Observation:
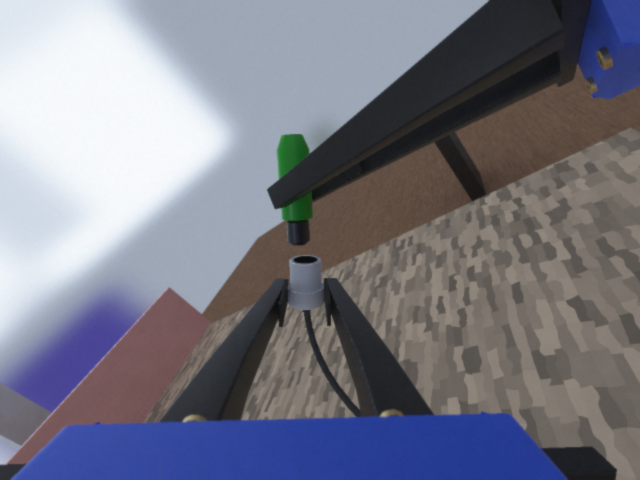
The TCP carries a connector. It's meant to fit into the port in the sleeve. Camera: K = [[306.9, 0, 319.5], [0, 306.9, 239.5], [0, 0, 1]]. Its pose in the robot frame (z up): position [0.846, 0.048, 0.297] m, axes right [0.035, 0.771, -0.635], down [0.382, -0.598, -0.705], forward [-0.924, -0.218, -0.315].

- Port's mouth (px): (305, 259)
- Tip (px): (299, 243)
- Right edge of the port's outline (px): (317, 259)
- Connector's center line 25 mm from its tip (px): (296, 196)
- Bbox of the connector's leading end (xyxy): [291, 241, 307, 245]
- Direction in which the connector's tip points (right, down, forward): [0.05, 0.97, 0.23]
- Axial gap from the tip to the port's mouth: 7.5 mm
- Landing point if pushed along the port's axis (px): (299, 257)
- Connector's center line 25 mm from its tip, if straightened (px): (298, 196)

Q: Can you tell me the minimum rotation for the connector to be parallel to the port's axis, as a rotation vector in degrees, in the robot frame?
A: [-3, 1, -2]

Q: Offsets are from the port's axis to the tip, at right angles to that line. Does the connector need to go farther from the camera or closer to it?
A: Closer to the camera, by 4.7 mm.

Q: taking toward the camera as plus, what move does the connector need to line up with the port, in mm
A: +4.7 mm

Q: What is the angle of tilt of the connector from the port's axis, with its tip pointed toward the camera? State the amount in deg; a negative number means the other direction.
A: 2

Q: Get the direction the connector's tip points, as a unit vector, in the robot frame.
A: [0.16, -0.59, -0.79]

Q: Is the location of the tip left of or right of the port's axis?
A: Left

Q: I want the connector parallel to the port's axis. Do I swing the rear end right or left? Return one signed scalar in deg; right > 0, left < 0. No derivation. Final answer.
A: 3
